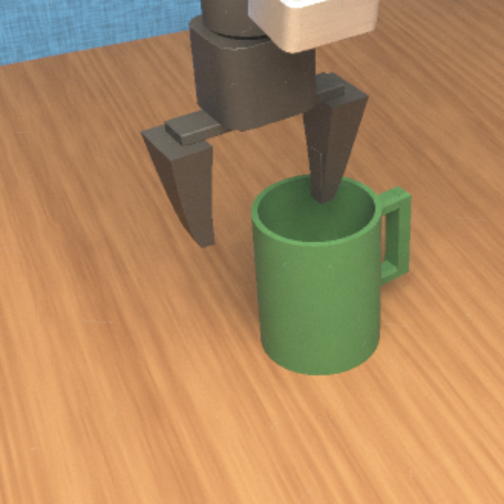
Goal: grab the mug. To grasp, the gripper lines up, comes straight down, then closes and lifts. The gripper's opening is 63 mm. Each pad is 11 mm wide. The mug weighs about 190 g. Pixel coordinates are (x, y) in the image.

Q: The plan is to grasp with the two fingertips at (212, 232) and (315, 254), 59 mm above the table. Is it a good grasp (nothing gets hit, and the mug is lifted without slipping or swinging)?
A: Yes.
